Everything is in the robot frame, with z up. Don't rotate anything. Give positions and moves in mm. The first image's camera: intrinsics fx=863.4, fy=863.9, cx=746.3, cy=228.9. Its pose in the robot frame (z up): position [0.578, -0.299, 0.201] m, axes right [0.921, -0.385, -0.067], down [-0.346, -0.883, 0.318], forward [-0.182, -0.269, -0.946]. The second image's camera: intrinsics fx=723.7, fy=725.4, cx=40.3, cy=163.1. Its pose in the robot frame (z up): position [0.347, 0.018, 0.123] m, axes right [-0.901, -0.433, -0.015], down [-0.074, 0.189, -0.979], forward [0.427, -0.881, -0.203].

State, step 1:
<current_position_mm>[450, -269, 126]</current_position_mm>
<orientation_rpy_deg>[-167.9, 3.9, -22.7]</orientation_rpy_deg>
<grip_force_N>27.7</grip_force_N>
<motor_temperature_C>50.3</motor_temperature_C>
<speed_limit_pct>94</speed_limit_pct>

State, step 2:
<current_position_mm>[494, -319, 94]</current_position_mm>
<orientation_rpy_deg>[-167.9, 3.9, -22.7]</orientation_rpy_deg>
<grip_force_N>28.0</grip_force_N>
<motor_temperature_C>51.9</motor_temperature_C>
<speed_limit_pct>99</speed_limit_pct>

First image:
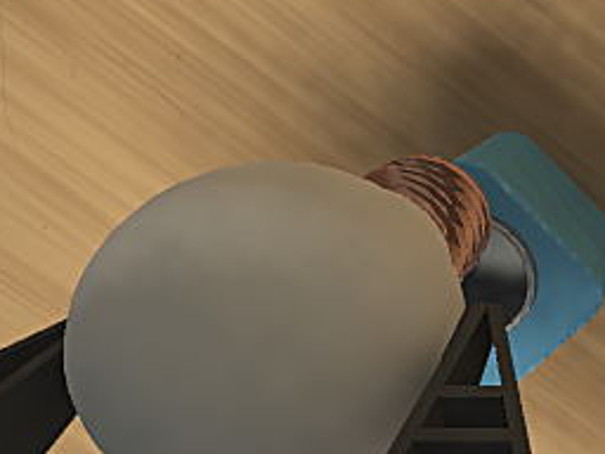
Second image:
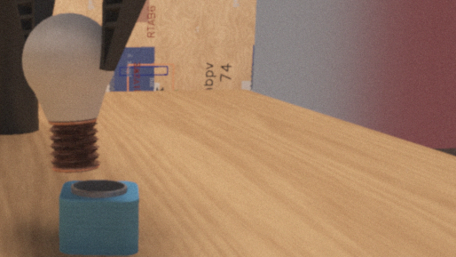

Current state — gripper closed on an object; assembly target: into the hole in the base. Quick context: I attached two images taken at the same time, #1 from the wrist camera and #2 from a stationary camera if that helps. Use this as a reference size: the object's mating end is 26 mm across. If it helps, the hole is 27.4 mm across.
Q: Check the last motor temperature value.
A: 51.9 C

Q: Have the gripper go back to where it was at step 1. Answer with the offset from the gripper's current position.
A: [-44, 50, 32]
